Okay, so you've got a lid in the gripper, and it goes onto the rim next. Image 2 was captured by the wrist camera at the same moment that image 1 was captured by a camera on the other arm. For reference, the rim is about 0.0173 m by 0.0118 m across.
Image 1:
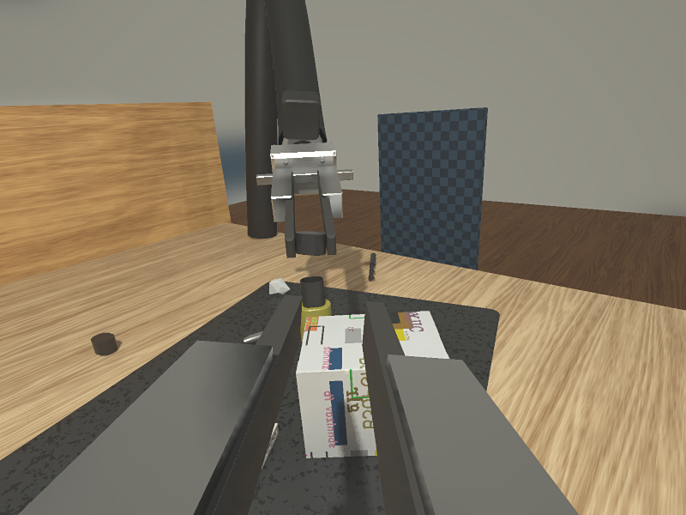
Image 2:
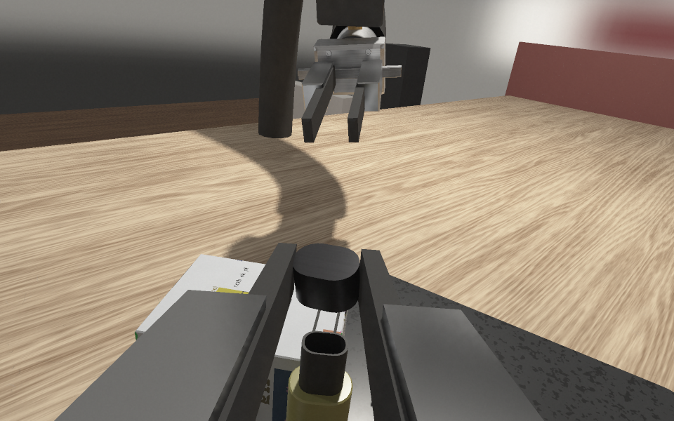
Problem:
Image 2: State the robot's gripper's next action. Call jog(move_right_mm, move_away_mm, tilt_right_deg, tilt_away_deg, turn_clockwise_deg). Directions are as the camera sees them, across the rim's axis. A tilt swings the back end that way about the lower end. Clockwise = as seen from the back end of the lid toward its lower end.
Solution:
jog(1.0, -1.8, 7, 9, -15)

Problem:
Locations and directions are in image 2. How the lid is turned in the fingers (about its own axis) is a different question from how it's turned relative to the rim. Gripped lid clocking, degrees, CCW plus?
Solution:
-16°

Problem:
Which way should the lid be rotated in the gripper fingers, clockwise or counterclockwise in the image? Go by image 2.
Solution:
Counterclockwise
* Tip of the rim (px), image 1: [311, 279]
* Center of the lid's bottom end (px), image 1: [310, 253]
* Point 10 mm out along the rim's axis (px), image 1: [310, 267]
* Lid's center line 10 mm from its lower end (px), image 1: [310, 239]
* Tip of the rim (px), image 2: [325, 342]
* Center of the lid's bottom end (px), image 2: [327, 293]
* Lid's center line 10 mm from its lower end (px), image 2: [326, 271]
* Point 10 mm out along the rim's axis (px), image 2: [327, 321]
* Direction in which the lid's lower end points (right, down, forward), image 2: [0.03, 0.83, 0.56]
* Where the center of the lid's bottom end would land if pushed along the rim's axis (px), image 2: [322, 339]
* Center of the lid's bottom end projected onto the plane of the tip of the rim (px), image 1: [313, 280]
